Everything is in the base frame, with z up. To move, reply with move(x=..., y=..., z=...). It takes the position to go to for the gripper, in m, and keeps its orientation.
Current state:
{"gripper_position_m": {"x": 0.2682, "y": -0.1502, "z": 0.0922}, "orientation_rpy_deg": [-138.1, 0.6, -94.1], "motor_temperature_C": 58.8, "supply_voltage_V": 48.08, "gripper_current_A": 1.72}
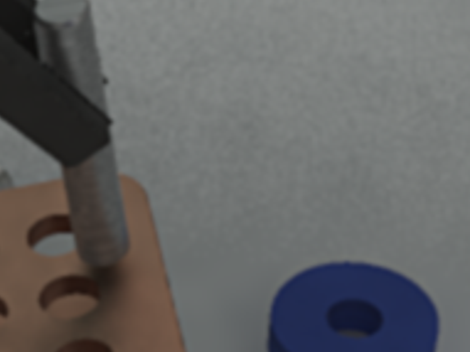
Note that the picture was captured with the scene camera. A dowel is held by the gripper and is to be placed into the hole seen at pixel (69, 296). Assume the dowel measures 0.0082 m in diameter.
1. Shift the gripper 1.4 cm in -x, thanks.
move(x=0.2542, y=-0.1502, z=0.0922)
